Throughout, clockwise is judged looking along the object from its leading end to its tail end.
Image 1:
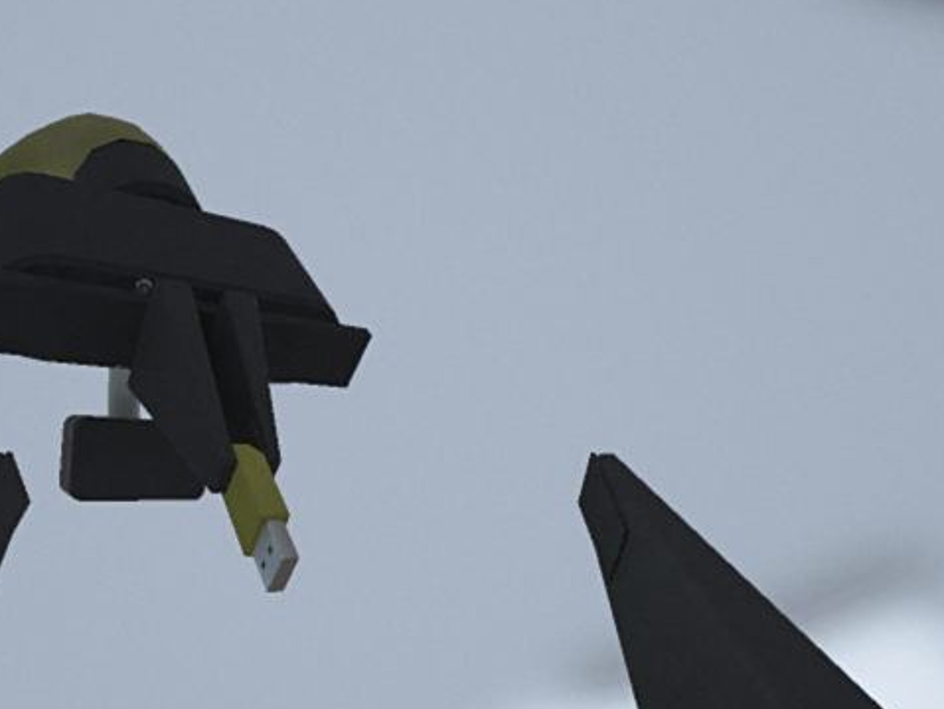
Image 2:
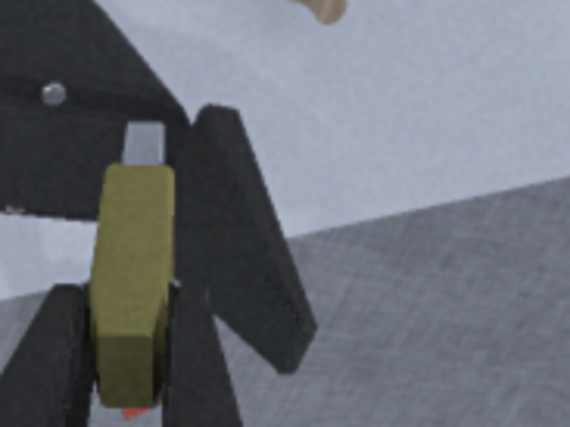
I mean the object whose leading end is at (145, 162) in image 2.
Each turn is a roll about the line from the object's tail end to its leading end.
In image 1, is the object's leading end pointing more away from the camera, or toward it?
toward
